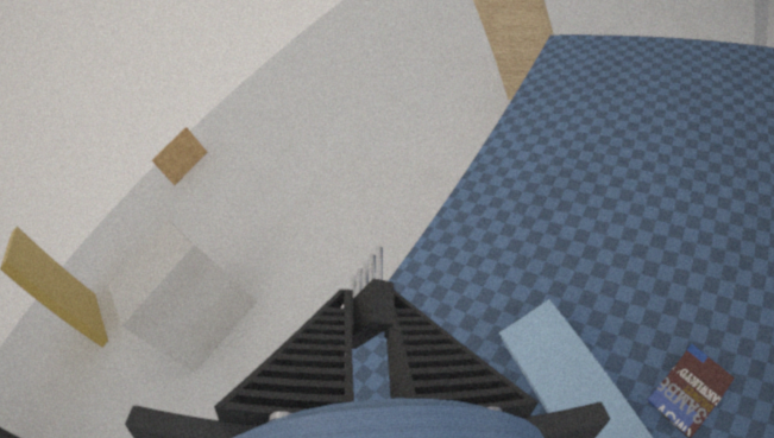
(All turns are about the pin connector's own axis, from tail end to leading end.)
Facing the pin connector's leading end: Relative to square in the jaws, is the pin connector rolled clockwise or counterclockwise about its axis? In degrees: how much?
Counterclockwise, 17.6°
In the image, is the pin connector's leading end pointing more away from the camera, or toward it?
Away
